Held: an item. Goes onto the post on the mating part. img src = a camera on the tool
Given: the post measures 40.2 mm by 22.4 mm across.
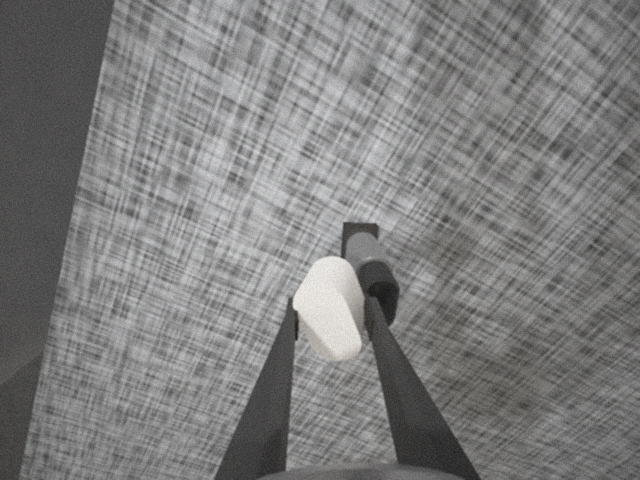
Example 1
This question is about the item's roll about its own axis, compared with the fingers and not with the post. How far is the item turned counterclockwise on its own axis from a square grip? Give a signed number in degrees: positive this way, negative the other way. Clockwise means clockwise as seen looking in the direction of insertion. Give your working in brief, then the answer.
Across its leading end, its midline runs from (318, 294) to (359, 285)
Square in the fingers, that would run from (316, 287) to (361, 293)
So it's rolled about 23° counterclockwise
So: 23
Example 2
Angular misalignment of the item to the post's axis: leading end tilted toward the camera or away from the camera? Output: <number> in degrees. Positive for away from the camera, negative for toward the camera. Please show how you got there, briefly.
Leading end at (338, 290)
30 mm back along its center line: (328, 321)
If it were straight, that would be at (343, 323)
The difference has a component of 4.4 px toward the camera
At about 1.65 px/mm, that's 4.4 / 1.65 = 2.7 mm
Its back end leans asin(2.7 / 30) = 5° that way, so its leading end points away from the camera
So: 5
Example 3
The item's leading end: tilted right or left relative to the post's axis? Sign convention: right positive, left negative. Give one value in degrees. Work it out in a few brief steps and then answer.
Leading end at (338, 290)
30 mm back along its center line: (328, 321)
If it were straight, that would be at (343, 323)
The difference has a component of 14.5 px left
At about 1.99 px/mm, that's 14.5 / 1.99 = 7.3 mm
Its back end leans asin(7.3 / 30) = 14° that way, so its leading end points right
So: 14
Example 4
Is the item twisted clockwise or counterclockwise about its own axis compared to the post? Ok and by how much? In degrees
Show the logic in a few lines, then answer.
Across its leading end, its midline runs from (318, 294) to (359, 285)
Matched to the post, that would run from (316, 286) to (361, 294)
So it's rolled about 25° counterclockwise
So: 25° counterclockwise
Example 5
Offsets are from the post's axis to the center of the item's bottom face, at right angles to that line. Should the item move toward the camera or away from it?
away
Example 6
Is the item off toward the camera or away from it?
toward
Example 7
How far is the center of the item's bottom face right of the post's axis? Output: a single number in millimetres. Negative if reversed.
-22.6
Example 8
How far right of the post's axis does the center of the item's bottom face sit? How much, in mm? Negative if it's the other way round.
-22.6
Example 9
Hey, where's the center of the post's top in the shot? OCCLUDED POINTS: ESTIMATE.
(380, 305)
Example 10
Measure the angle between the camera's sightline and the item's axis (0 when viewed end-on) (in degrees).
32
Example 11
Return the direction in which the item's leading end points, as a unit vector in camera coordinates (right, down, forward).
[0.25, -0.33, 0.91]
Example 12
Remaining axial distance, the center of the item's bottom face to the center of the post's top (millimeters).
6.6 mm
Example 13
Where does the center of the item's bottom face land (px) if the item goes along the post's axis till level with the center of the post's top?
(337, 284)
